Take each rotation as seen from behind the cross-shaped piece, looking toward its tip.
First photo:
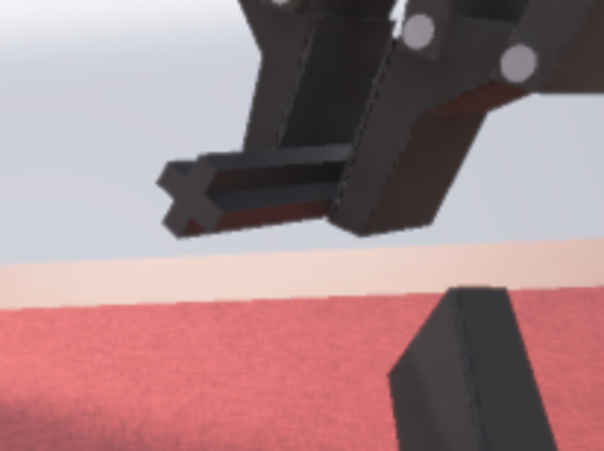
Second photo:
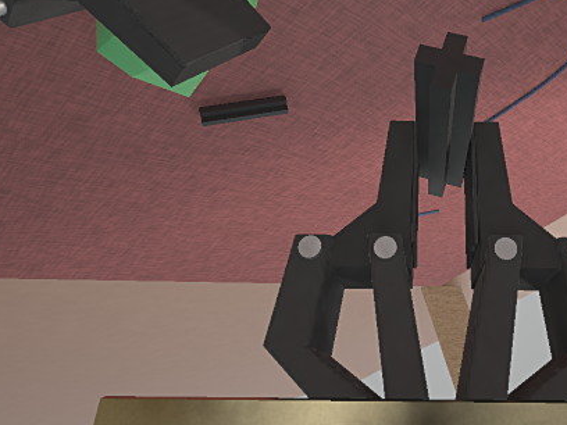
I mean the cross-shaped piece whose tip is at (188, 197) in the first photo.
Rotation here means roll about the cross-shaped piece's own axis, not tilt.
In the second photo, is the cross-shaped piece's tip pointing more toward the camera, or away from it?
toward
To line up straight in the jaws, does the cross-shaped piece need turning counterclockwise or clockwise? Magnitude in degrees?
15 degrees clockwise
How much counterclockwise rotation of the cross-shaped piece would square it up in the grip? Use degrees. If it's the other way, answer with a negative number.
-15
